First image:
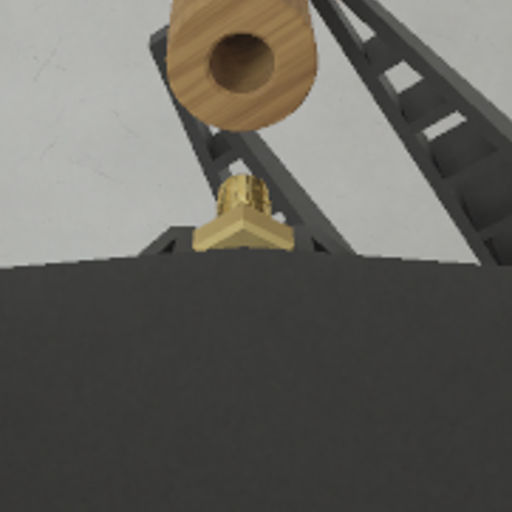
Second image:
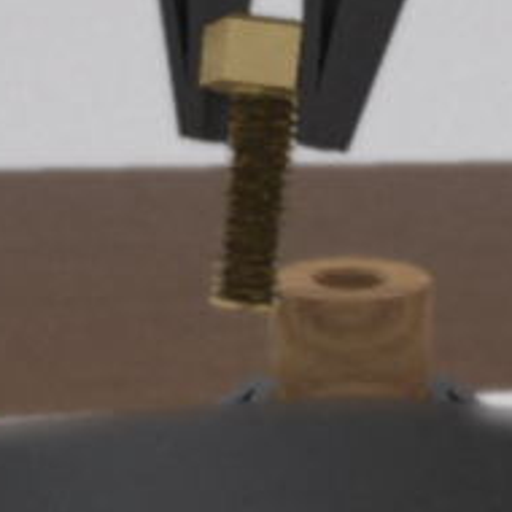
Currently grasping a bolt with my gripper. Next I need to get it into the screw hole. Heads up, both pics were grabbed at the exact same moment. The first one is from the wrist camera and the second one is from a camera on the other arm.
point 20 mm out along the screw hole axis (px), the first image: [246, 139]
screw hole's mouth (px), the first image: [242, 66]
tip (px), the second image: [245, 306]
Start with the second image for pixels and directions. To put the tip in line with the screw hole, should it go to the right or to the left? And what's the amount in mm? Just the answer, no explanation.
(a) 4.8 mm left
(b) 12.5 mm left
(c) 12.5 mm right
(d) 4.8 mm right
c
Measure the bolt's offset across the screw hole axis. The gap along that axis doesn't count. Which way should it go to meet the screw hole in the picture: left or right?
Right
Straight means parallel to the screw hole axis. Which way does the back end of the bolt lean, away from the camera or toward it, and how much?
Away from the camera, 12.4 degrees.
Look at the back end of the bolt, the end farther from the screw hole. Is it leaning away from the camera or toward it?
Away
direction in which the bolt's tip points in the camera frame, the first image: [0.03, -0.39, 0.92]
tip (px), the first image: [243, 197]
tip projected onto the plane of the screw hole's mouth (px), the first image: [243, 191]
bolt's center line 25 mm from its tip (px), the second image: [269, 69]
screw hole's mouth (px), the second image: [350, 277]
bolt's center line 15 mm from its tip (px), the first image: [243, 233]
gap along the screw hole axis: 1.6 mm
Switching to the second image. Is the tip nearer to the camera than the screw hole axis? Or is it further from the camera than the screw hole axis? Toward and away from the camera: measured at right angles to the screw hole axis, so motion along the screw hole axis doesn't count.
nearer
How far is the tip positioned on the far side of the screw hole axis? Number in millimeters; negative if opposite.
-16.6
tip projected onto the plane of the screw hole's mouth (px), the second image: [245, 320]
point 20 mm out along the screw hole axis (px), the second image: [350, 115]
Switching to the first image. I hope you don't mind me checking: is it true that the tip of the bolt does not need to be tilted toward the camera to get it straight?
No
